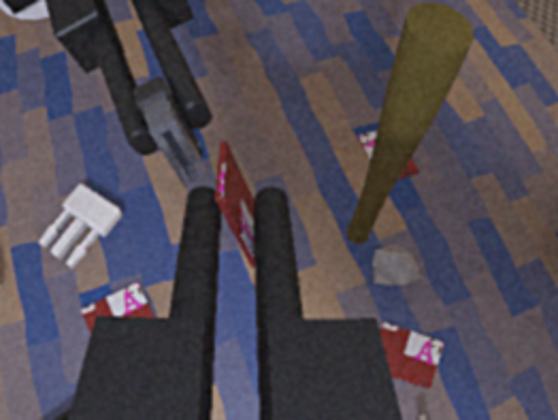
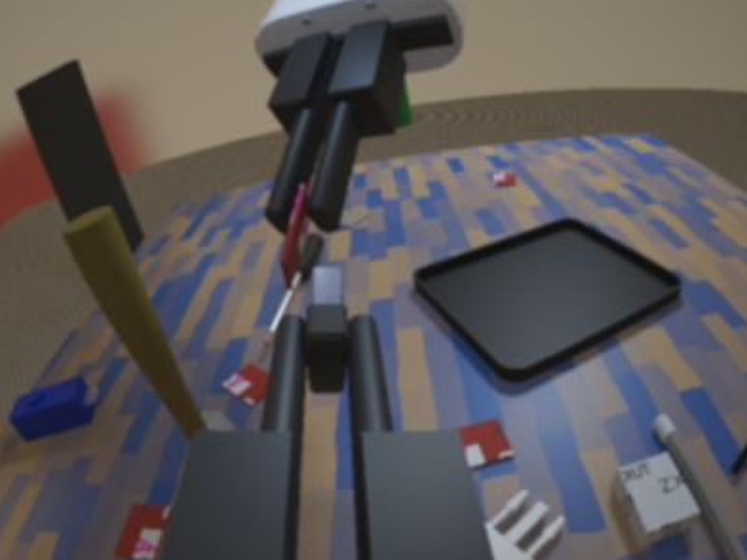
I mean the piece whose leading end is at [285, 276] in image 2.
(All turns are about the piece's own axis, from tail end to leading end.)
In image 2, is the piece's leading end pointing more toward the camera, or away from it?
Toward

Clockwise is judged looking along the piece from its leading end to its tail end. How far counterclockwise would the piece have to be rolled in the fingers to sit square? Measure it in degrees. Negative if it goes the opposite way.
23.2

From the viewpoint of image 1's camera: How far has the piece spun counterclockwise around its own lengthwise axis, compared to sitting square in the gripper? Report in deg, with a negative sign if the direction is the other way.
23.2
